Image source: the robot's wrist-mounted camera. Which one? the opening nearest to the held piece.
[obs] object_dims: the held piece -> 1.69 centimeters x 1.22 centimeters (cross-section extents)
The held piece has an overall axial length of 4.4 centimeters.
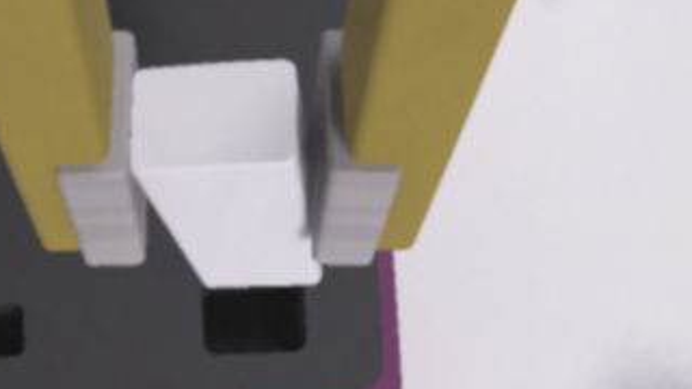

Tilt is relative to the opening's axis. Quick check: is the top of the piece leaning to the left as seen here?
Yes.

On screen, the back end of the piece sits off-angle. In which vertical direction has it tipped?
Up

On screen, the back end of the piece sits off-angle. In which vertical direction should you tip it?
Down

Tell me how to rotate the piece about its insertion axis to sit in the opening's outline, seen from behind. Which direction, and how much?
Counterclockwise, 2.8 degrees

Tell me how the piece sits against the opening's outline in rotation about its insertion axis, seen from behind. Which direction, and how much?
Clockwise, 2.8 degrees

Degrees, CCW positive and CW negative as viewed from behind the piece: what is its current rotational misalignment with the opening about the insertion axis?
-2.8°

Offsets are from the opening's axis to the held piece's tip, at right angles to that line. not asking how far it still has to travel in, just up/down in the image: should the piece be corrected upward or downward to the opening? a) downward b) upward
a

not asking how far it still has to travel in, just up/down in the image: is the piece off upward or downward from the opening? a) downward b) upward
b

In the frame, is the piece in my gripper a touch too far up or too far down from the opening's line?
up
